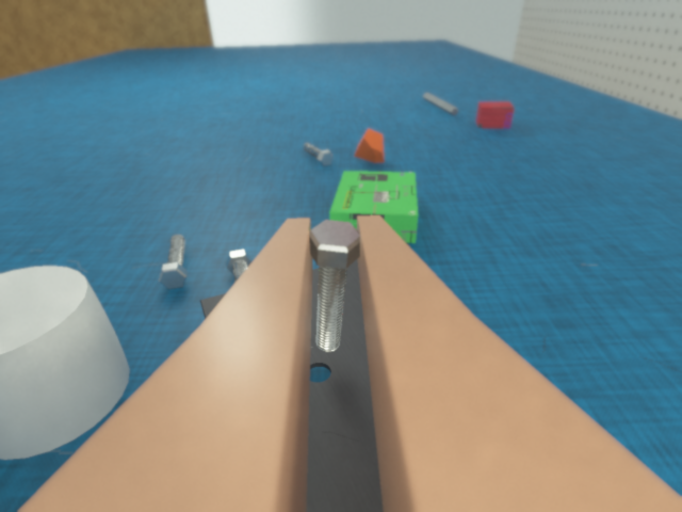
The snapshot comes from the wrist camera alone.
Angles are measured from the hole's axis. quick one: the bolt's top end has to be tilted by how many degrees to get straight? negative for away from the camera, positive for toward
-7°
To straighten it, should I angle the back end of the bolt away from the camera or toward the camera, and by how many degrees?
Away from the camera, 7 degrees
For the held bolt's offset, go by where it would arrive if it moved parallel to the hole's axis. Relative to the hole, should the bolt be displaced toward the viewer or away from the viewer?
Toward the viewer
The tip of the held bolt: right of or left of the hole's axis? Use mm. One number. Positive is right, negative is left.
3
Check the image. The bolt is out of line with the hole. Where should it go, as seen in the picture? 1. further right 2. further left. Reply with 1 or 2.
2
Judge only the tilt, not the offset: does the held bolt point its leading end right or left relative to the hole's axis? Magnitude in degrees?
left, 5°
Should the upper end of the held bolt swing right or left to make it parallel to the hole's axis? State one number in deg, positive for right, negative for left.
-5
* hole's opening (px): (318, 372)
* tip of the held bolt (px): (327, 342)
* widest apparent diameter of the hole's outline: 26 px
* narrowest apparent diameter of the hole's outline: 20 px
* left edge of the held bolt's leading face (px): (315, 343)
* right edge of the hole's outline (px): (331, 371)
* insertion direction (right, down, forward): [0.02, 0.83, 0.56]
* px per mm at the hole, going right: 4.2
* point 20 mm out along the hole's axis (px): (313, 307)
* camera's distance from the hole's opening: 9.9 cm
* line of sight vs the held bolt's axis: 39°
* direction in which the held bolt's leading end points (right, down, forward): [-0.07, 0.76, 0.65]
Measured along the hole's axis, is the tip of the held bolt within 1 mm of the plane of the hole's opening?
no
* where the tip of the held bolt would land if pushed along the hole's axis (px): (328, 358)
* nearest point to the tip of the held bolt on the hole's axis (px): (316, 355)
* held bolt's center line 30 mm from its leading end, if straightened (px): (321, 233)
